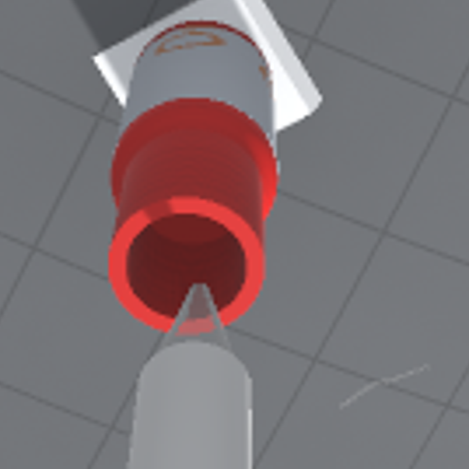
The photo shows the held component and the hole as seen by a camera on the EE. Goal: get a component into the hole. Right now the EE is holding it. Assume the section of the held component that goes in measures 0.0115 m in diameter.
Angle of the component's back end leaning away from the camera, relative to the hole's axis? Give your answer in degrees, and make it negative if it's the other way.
0
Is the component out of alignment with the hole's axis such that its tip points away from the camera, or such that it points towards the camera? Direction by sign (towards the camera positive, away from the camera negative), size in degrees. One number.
0
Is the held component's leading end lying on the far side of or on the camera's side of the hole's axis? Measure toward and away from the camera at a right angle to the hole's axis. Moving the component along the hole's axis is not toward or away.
far side
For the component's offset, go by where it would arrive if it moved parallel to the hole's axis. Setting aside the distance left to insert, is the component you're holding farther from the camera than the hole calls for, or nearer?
Farther
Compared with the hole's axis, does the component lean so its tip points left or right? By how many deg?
0 deg
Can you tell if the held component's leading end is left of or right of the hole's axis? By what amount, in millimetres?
2.0 mm right
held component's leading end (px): (199, 290)
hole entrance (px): (186, 267)
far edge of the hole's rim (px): (182, 319)
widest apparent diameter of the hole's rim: 122 px
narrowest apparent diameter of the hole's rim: 106 px
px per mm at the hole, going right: 7.4
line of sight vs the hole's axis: 25 deg
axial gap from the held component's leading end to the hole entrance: 3.1 mm
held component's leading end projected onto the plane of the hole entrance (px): (200, 280)
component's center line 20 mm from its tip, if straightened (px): (194, 359)
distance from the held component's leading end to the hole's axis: 2.8 mm
